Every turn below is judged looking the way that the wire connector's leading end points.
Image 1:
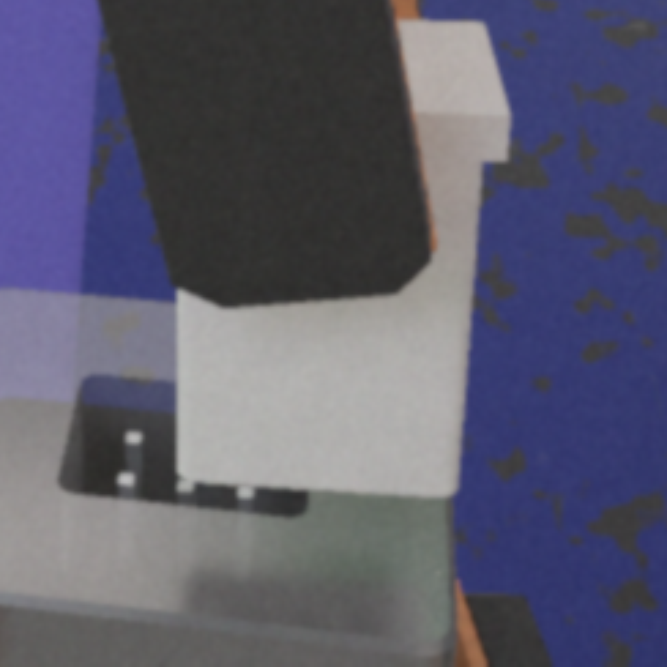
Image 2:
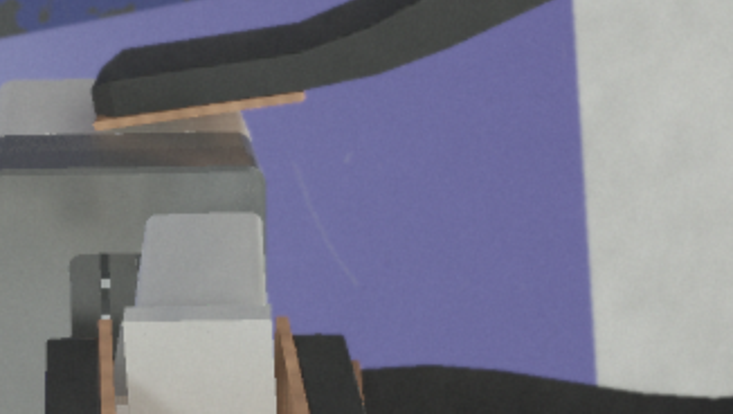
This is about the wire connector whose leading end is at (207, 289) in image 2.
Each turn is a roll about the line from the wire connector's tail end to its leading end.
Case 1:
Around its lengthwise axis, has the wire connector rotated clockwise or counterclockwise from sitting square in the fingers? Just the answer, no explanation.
Counterclockwise
